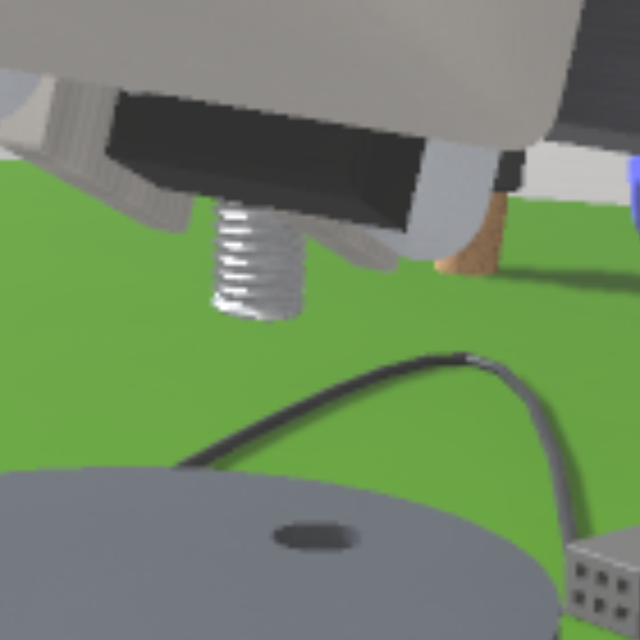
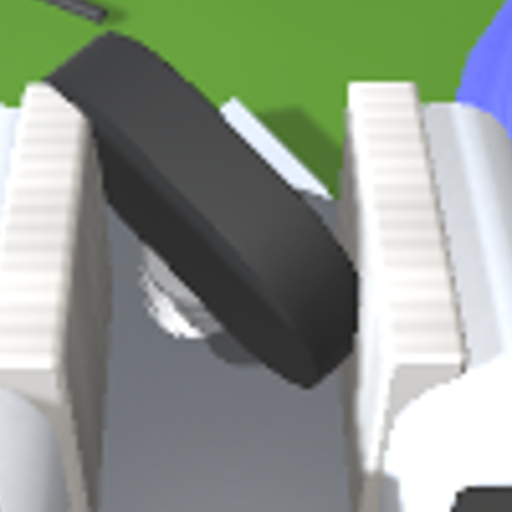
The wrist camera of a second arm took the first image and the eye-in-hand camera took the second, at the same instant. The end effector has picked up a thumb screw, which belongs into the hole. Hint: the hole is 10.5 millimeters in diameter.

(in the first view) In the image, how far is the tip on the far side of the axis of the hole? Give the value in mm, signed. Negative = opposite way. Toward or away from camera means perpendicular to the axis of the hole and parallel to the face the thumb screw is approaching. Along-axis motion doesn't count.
-1.4

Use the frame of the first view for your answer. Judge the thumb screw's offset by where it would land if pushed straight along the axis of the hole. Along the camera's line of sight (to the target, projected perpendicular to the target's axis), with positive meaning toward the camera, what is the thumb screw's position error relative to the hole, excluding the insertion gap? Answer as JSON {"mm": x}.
{"mm": 1.4}
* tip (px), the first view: x=258, y=307
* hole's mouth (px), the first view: x=318, y=536
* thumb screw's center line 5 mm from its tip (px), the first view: x=259, y=261
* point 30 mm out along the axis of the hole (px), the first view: x=317, y=268
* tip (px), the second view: x=194, y=288
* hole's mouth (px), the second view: x=247, y=323
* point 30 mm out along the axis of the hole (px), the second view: x=241, y=228
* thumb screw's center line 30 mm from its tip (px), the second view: x=206, y=179
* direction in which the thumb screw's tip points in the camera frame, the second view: [-0.05, 0.27, 0.96]
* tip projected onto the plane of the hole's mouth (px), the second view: x=207, y=360
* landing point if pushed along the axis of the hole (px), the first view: x=261, y=539
